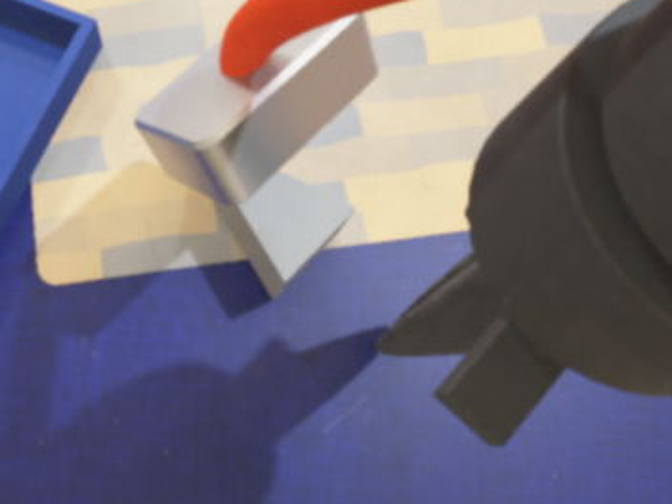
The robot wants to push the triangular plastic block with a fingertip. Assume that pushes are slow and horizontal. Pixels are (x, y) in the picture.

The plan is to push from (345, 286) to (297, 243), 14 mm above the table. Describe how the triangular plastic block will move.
It slides along with almost no turn.
